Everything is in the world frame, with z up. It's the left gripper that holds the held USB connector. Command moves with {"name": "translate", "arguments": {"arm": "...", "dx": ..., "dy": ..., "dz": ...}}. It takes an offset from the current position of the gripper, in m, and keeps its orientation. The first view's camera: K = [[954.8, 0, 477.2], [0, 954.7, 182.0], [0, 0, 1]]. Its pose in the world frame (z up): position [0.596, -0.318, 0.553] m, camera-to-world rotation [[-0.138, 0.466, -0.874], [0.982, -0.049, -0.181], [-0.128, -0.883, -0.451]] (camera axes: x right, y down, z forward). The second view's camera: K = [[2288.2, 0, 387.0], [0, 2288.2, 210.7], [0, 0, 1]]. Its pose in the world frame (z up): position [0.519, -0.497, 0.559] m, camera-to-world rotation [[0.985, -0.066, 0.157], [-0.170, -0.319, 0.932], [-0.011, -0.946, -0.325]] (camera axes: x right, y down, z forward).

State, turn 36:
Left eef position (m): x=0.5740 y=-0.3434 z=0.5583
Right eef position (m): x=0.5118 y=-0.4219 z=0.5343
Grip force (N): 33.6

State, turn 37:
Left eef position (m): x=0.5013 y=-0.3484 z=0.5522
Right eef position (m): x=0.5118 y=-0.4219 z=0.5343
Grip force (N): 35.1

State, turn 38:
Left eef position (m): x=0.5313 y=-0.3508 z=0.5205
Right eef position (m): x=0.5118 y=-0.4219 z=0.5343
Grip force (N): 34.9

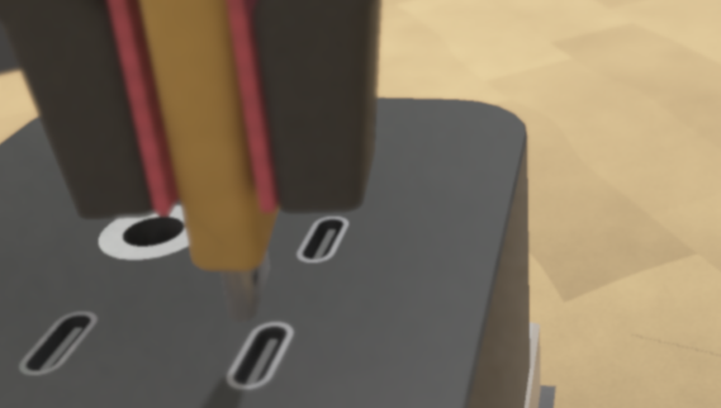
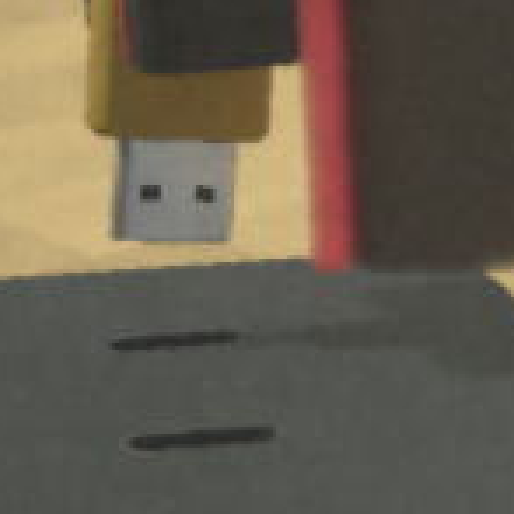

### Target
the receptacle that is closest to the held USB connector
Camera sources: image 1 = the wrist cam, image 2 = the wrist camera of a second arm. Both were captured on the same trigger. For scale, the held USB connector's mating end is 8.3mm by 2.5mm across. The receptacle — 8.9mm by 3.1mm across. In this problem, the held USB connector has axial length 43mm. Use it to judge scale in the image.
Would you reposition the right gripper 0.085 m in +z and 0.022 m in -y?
{"name": "translate", "arguments": {"arm": "right", "dx": 0.0000, "dy": -0.0220, "dz": 0.0850}}
